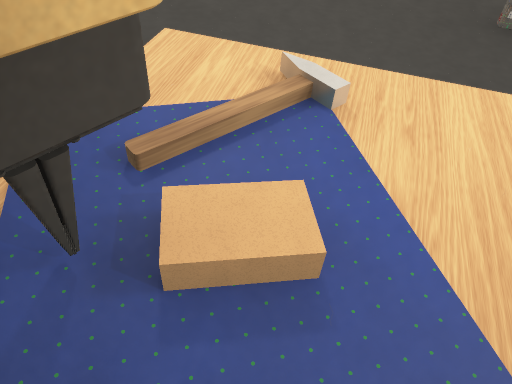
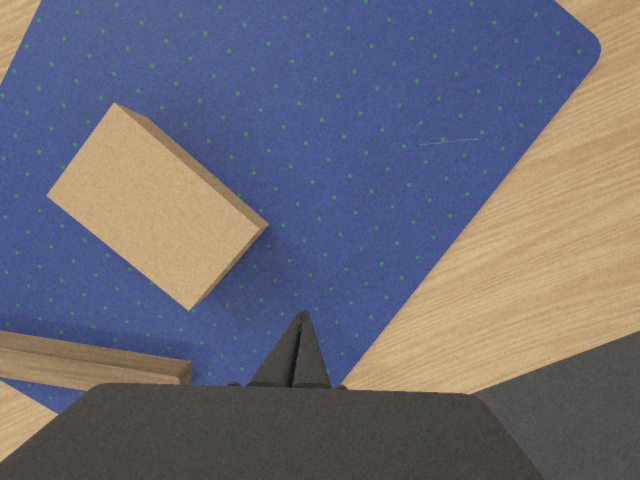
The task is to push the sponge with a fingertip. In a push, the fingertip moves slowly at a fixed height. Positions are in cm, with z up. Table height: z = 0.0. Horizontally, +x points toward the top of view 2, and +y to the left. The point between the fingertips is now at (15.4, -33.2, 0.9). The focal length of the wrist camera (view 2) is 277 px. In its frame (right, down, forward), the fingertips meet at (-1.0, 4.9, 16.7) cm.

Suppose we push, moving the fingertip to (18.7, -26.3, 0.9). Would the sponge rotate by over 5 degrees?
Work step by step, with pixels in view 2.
The push goes from (303, 321) to (185, 268).
In view 2, it goes mostly left.
The center of mass is at (167, 211). Projected to the push's height, it's at (171, 210).
The push's line passes below the center of mass.
Pushing left, below the center of mass, turns it clockwise.
Answer: Yes
